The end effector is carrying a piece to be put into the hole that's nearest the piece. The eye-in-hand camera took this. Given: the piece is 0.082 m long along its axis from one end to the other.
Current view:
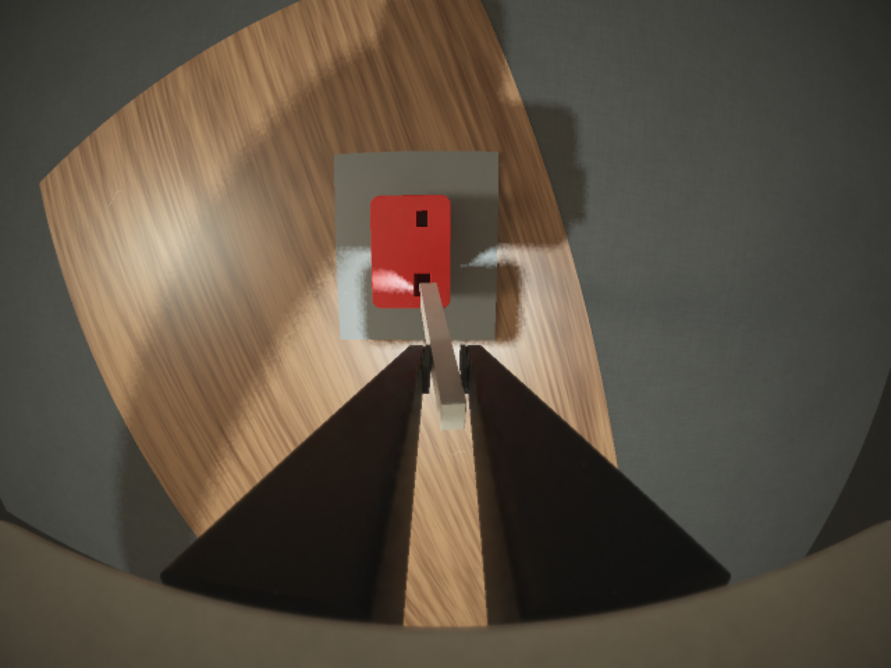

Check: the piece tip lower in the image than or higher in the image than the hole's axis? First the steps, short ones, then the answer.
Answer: Tip at (428, 293), hole at (422, 284)
Gap along the axis ≈ 14.0 mm
Pushed straight in, it lands at (429, 288)
Its miss has a component of 3.4 px toward the bottom of the picture
Scale that way ≈ 2.02 px/mm
Offset = 3.4 / 2.02 = 1.7 mm
Final answer: lower
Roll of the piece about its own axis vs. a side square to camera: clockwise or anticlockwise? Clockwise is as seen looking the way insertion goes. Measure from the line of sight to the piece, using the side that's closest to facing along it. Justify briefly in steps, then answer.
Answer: Across its tip, its midline runs from (420, 293) to (436, 293)
Square to the camera, that would run from (420, 295) to (436, 291)
So it's rolled about 10° clockwise
Final answer: clockwise
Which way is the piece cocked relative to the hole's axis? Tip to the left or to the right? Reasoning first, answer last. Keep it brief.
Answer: Tip at (428, 293)
50 mm back along its center line: (440, 356)
If it were straight, that would be at (422, 321)
The difference has a component of 18.1 px to the right
At about 2.9 px/mm, that's 18.1 / 2.9 = 6.2 mm
Its tail end leans asin(6.2 / 50) = 7° that way, so its tip points to the left
Final answer: left
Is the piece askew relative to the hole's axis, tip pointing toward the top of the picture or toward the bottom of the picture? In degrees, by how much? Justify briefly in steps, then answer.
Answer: Tip at (428, 293)
50 mm back along its center line: (440, 356)
If it were straight, that would be at (422, 321)
The difference has a component of 36.9 px toward the bottom of the picture
At about 2.78 px/mm, that's 36.9 / 2.78 = 13.3 mm
Its tail end leans asin(13.3 / 50) = 15° that way, so its tip points toward the top of the picture
Final answer: up, 15°
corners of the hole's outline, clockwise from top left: (413, 273), (430, 273), (430, 296), (414, 296)
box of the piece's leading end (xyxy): [419, 282, 436, 304]
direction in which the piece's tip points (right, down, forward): [-0.13, -0.52, 0.84]
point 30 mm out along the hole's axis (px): (418, 296)
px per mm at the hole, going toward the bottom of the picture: 2.0
